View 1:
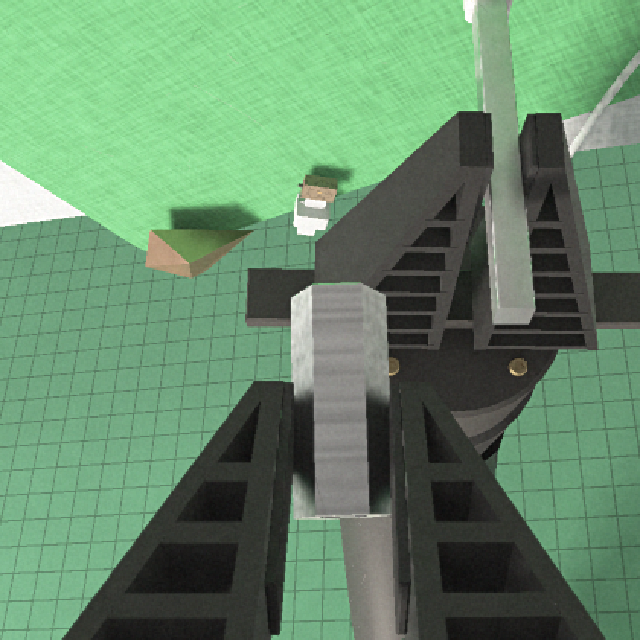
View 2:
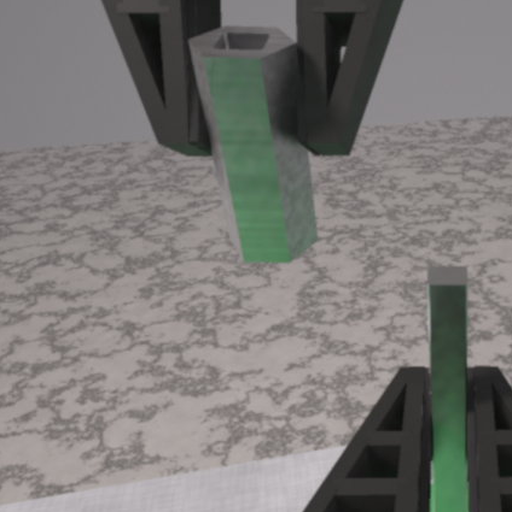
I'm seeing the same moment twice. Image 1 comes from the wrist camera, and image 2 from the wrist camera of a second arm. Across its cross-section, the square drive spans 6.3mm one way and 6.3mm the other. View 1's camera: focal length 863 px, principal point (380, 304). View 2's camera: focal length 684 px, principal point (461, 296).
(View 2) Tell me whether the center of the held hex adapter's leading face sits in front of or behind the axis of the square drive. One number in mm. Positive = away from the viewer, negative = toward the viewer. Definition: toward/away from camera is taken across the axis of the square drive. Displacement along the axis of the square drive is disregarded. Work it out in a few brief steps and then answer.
View 2: leading end at (274, 241), square drive at (447, 275)
View 1: leading end at (338, 294), square drive at (513, 316)
Let g be the gap along the axis, d the offset away from view 2's camera, and s the offset to the right in view 2
s ≈ -27.6 mm
In view 2 it looks 6.1 mm out along the axis: 0.89 g + 0.46 d + 0.07 s = 6.1
In view 1 it looks -5.5 mm out along the axis: 0.91 g - 0.41 d + 0.02 s = -5.5
Solving: g = 1.3 mm, d = 14.9 mm
=> +14.9

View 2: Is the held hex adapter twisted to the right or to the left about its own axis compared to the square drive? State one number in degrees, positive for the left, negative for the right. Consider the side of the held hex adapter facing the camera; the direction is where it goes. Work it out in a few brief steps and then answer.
Across its leading end, its midline runs from (233, 241) to (315, 242)
Matched to the square drive, that would run from (233, 240) to (315, 242)
So it's rolled about 1° to the right
=> -1

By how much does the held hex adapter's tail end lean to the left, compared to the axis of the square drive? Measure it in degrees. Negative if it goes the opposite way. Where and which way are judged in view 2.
-1

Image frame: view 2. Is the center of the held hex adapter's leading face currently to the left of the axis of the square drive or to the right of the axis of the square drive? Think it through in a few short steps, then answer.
Leading end at (274, 241), square drive at (447, 275)
Gap along the axis ≈ 1.3 mm
Pushed straight on, it lands at (275, 248)
Its miss has a component of 169.0 px to the left
Scale that way ≈ 6.13 px/mm
Offset = 169.0 / 6.13 = 27.6 mm
=> Left

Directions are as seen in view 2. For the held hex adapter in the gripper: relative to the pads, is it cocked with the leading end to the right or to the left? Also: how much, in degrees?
Left, 2°

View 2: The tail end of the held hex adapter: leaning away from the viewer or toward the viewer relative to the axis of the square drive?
Toward

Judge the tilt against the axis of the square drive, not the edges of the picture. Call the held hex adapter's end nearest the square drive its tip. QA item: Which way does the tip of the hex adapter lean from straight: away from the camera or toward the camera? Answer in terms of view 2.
The tip leans 10° away from the camera.
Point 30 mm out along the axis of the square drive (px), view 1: (527, 492)
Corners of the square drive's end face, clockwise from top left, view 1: (498, 308), (536, 308), (528, 324), (492, 323)
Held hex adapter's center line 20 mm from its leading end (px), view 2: (257, 133)
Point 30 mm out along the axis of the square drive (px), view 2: (445, 81)
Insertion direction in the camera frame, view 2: [0.00, 0.87, 0.49]
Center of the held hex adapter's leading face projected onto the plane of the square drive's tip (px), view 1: (338, 287)
